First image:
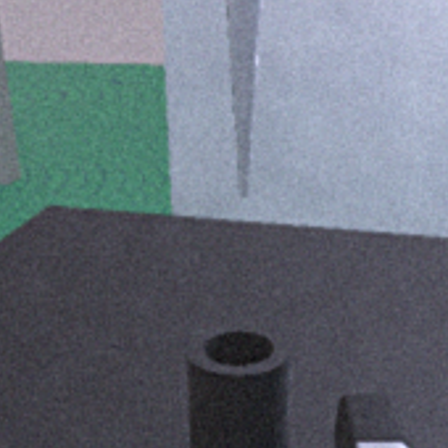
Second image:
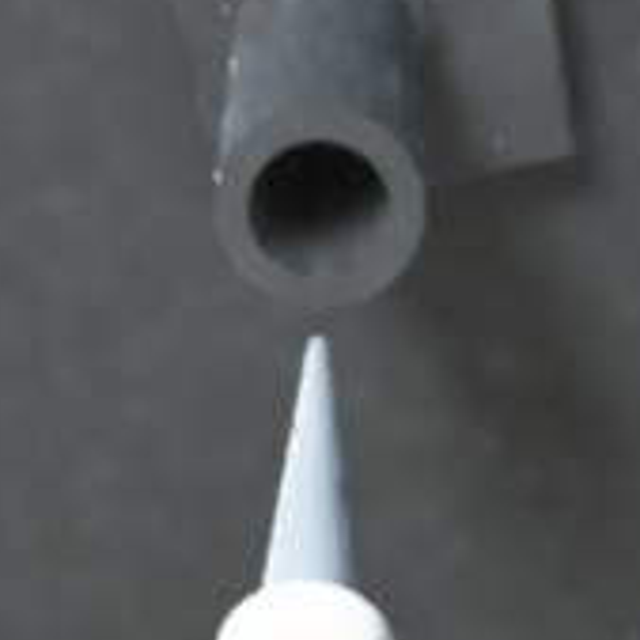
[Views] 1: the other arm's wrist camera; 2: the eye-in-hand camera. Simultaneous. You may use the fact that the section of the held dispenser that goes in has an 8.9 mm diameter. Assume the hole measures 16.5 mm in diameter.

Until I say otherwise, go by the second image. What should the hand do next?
It's lined up and straight, so push it straight in.
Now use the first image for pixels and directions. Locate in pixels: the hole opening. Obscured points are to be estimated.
(238, 348)
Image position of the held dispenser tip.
(244, 196)
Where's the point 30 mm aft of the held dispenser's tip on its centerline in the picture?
(244, 42)
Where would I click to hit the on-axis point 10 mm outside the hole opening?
(238, 308)
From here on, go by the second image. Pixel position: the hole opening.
(319, 210)
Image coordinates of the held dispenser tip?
(318, 345)
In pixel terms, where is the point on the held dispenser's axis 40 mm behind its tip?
(310, 557)
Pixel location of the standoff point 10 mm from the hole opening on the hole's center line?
(317, 247)
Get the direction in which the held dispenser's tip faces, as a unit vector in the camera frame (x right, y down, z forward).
[0.00, -0.63, 0.77]
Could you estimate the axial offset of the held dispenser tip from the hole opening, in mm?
36.0 mm
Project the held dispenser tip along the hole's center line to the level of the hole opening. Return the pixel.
(324, 200)
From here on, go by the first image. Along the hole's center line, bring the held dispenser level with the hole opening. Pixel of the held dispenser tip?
(244, 348)
